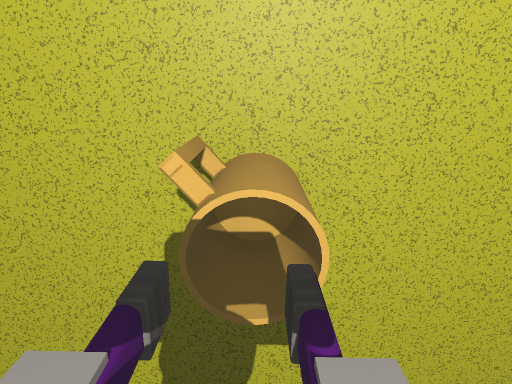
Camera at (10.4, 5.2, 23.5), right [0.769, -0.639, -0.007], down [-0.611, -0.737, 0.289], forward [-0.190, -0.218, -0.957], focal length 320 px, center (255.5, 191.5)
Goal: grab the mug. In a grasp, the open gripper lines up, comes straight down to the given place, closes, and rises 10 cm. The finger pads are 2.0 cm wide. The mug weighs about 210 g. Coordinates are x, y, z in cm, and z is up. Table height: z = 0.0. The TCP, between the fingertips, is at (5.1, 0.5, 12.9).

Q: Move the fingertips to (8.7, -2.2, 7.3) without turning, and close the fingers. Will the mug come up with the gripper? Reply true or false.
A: true

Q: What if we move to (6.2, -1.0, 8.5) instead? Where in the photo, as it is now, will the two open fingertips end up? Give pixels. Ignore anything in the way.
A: (228, 245) and (313, 247)
